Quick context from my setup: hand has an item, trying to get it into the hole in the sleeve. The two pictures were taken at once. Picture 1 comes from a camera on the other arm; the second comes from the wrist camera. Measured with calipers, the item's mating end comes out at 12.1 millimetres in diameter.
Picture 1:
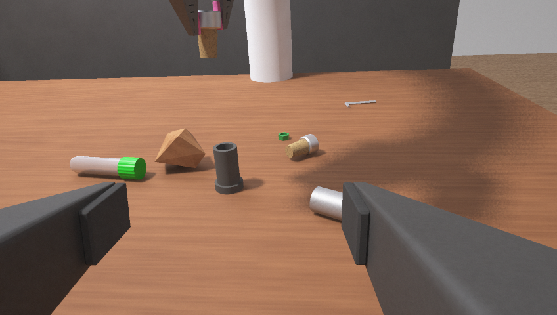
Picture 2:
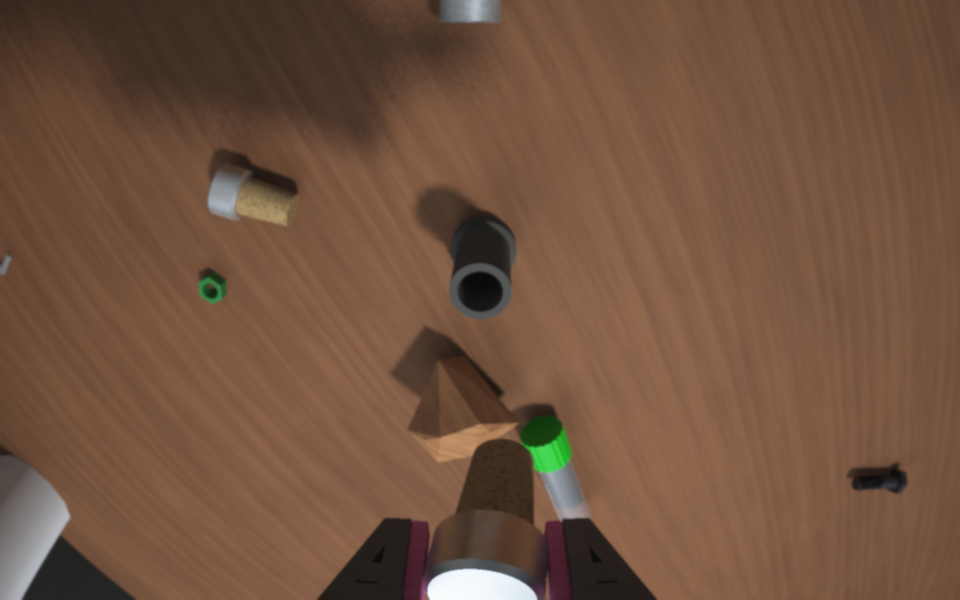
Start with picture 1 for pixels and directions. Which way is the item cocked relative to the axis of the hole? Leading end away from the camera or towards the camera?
towards
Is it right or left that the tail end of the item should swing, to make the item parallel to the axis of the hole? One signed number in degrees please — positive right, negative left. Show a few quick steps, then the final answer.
Leading end at (208, 57)
20 mm back along its center line: (207, 23)
If it were straight, that would be at (204, 23)
The difference has a component of 2.4 px right
At about 1.67 px/mm, that's 2.4 / 1.67 = 1.4 mm
Its tail end leans asin(1.4 / 20) = 4° that way, so its leading end points left
So: -4
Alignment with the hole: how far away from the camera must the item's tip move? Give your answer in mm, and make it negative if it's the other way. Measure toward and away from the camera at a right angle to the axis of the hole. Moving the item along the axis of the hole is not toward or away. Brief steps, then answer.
Picture 1: leading end at (208, 57), hole at (224, 146)
Picture 2: leading end at (503, 461), hole at (480, 291)
Let g be the gap along the axis, d the offset away from picture 1's camera, and s the offset to the right in picture 1
s ≈ -3.7 mm
In picture 1 it looks 56.8 mm out along the axis: 0.92 g + 0.38 d = 56.8
In picture 2 it looks 6.0 mm across the axis (right is positive): -0.68 d - 0.73 s = 6.0
Solving: g = 63.7 mm, d = -4.9 mm
So: 4.9
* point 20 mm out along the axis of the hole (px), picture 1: (221, 120)
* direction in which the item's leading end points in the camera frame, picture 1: [-0.01, 0.94, 0.34]
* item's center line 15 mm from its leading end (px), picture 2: (492, 530)
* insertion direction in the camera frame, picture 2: [0.02, -0.49, 0.87]
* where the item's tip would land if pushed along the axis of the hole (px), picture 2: (502, 290)
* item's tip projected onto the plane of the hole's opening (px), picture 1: (219, 150)
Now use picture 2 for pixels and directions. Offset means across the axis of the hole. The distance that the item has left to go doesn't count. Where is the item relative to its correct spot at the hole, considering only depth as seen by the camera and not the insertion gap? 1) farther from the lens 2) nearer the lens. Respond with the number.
2
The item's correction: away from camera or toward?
Away from the camera.
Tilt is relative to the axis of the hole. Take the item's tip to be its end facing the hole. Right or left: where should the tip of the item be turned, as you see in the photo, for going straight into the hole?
left
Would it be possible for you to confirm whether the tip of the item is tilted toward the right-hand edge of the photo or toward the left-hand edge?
It is tilted toward the right-hand edge.
